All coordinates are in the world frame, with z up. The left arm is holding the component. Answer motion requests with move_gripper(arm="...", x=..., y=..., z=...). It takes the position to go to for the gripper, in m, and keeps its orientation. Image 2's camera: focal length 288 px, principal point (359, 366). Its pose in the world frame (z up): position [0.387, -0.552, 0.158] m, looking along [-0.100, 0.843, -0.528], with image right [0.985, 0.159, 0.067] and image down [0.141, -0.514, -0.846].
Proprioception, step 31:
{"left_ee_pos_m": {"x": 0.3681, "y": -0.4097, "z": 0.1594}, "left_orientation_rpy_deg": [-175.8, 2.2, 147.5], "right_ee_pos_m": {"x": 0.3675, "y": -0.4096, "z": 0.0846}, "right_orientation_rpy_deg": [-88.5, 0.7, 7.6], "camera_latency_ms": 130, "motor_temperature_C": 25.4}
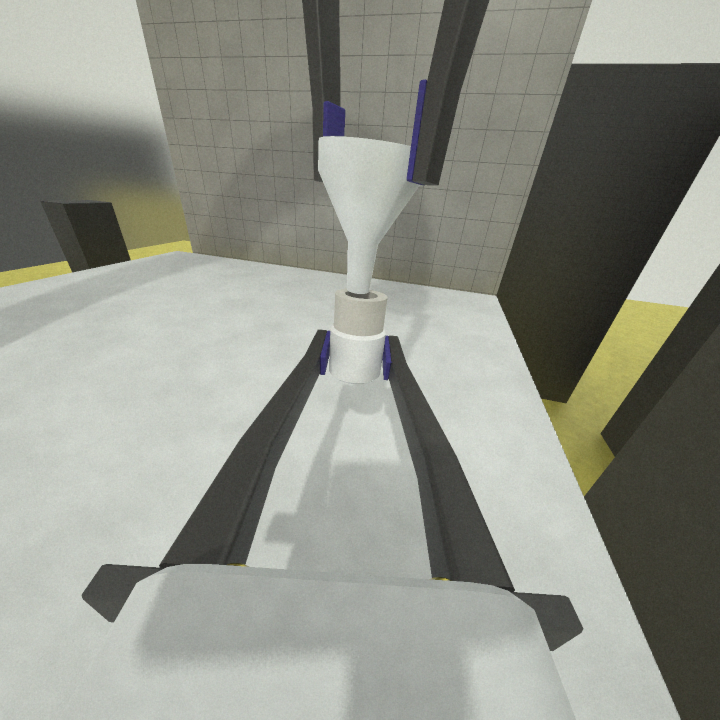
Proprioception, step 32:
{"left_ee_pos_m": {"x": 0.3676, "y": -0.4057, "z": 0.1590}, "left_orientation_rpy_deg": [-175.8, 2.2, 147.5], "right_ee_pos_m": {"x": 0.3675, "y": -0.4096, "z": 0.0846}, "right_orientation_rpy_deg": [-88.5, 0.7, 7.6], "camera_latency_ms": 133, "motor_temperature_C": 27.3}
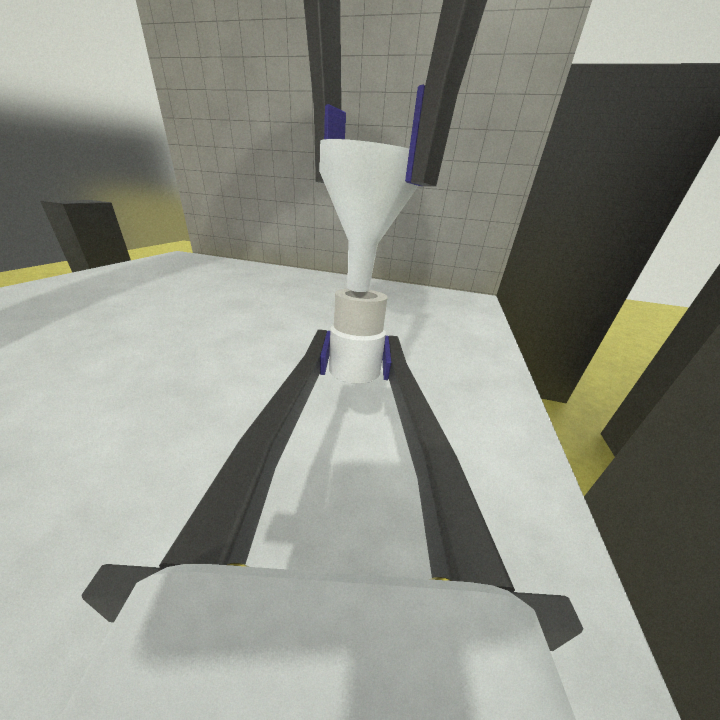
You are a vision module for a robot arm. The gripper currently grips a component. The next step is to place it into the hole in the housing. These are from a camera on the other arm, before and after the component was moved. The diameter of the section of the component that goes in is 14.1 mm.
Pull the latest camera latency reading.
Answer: 133 ms
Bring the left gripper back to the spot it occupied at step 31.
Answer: move_gripper(arm="left", x=0.3681, y=-0.4097, z=0.1594)
